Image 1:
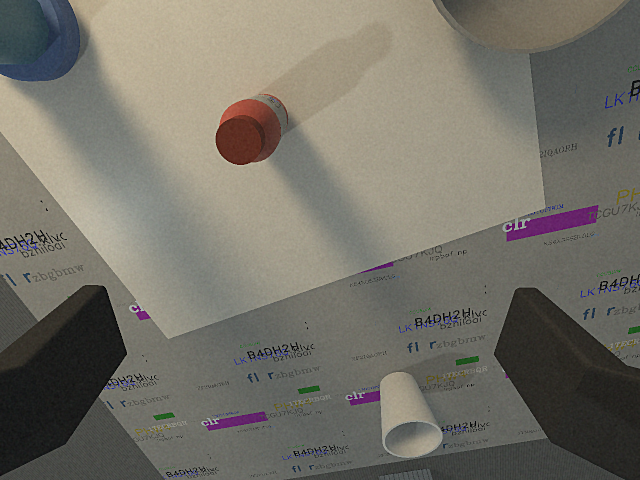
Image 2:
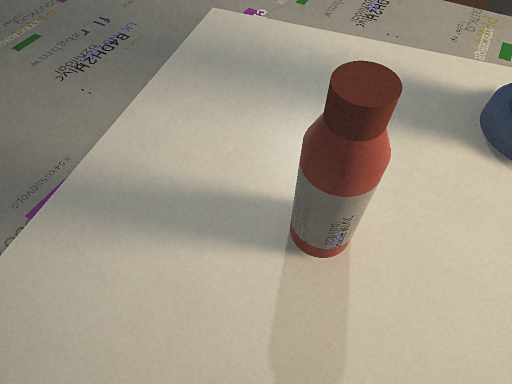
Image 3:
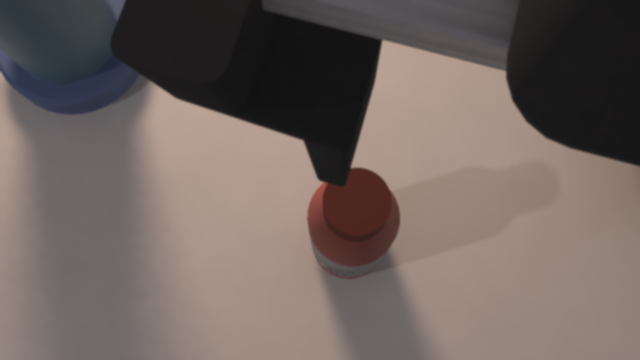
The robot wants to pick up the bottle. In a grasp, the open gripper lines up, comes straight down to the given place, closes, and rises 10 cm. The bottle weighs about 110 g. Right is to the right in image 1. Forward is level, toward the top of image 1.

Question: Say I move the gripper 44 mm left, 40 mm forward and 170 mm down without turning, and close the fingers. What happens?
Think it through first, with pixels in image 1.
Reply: Open fingertips: (171, 99) and (318, 101)
Their height above the table: 102 mm
Way in: clear.
The fingers overlap it by 24 mm from their tips.
They meet a corner or a slope.
That's too steep for friction to hold.
Answer: It slips out as the fingers close.

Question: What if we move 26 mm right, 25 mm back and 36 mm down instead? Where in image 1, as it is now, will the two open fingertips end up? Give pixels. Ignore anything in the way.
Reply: (257, 311) and (508, 312)

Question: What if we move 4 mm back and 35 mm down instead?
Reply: (175, 262) and (449, 264)

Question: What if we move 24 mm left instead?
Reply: (17, 321) and (408, 323)

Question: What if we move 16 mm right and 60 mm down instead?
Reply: (236, 223) and (468, 225)

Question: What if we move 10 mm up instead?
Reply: (91, 354) and (527, 355)

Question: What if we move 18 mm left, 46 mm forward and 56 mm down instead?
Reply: (115, 100) and (399, 105)

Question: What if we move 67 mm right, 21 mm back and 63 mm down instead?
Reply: (357, 264) and (568, 265)
